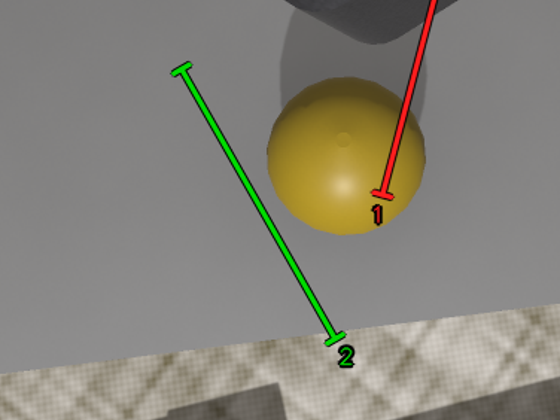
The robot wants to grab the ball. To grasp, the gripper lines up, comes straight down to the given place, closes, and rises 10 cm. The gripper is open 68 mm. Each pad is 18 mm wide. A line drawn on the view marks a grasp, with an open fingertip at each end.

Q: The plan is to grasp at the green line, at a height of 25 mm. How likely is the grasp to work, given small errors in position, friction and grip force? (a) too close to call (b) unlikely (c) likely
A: b
